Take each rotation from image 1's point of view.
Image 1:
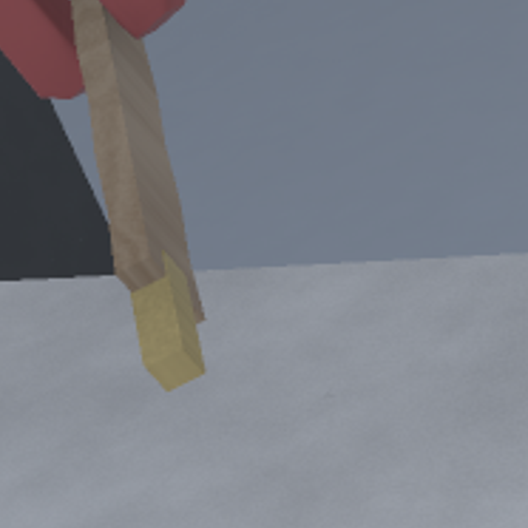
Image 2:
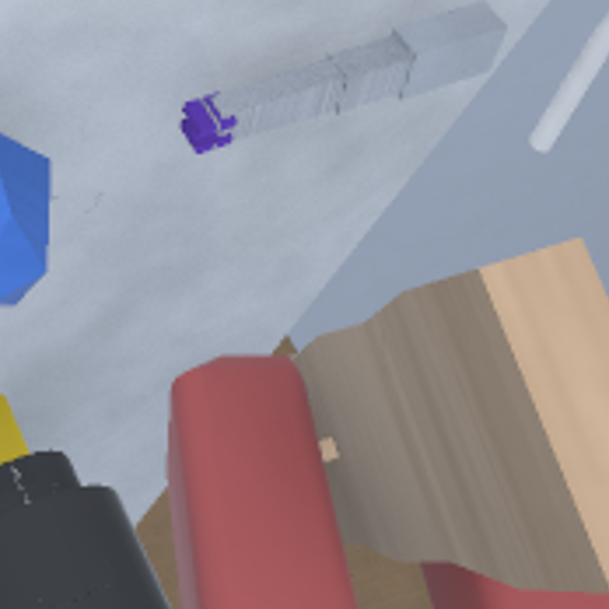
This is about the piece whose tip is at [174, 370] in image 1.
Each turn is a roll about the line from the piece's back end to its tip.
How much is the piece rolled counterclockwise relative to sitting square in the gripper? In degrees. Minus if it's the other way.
-15.7

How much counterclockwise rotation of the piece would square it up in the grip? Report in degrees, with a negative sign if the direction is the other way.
15.7
